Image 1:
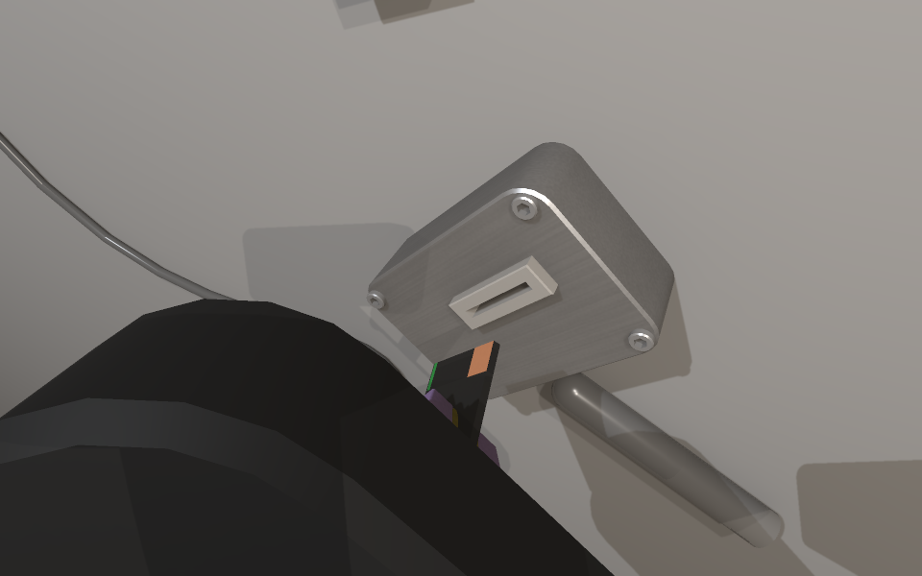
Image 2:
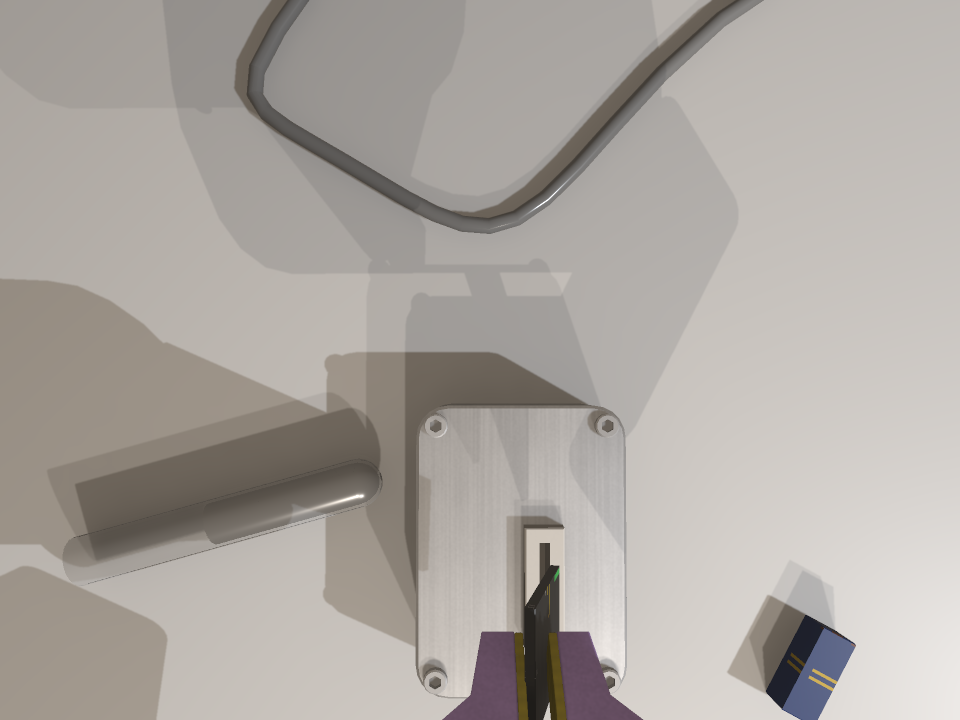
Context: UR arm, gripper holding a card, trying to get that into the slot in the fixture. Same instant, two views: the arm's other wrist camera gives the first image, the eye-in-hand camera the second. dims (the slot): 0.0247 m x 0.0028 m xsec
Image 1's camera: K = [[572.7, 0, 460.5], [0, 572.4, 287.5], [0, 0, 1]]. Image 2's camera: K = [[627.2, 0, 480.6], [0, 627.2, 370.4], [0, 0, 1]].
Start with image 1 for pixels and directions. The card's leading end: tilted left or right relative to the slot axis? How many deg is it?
Left, 13°
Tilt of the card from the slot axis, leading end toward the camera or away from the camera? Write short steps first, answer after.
Leading end at (465,354)
10 mm back along its center line: (455,390)
If it were straight, that would be at (448,383)
The difference has a component of 2.9 px away from the camera
At about 2.26 px/mm, that's 2.9 / 2.26 = 1.3 mm
Its rear end leans asin(1.3 / 10) = 7° that way, so its leading end points toward the camera
=> Toward
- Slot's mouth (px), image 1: (497,300)
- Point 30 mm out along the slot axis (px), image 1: (450,382)
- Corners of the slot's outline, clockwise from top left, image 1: (465,311), (525,281), (532,289), (471,317)
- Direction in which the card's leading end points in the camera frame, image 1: [0.24, -0.80, 0.55]
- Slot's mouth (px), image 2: (544,589)
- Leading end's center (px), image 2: (555,617)
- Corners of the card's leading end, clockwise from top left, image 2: (550,564), (559,565), (559,670), (550,669)
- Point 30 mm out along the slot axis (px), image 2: (559,633)
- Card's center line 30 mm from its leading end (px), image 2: (531,670)
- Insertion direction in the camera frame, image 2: [0.00, 0.03, 1.00]
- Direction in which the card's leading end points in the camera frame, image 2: [0.26, 0.05, 0.96]
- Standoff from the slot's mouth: 20.6 mm
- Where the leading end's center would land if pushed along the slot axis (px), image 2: (545,589)
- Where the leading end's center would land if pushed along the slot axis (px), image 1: (496,300)
